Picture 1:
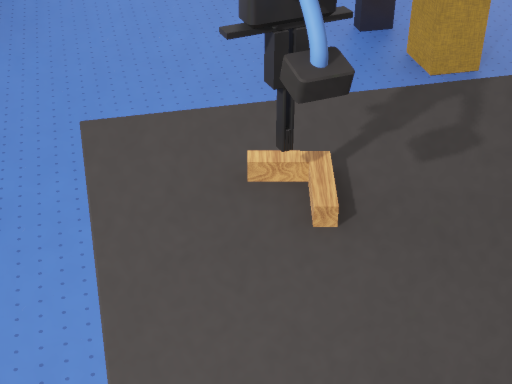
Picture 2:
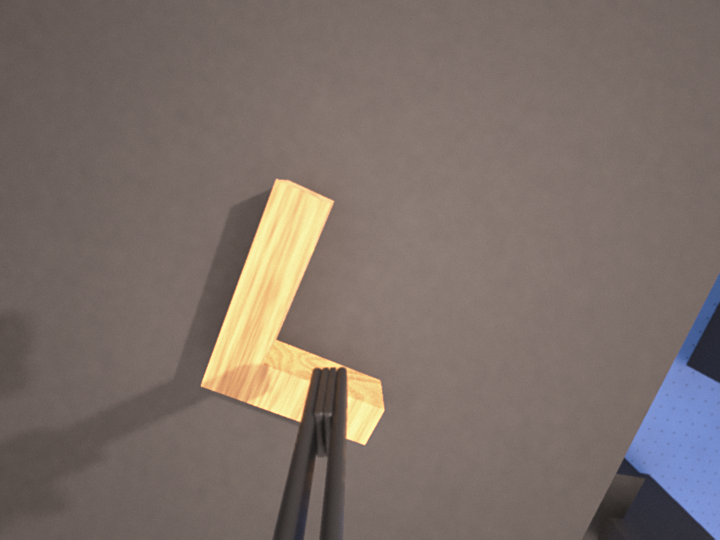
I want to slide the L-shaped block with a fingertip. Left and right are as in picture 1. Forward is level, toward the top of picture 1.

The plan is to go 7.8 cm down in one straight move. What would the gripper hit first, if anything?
The table
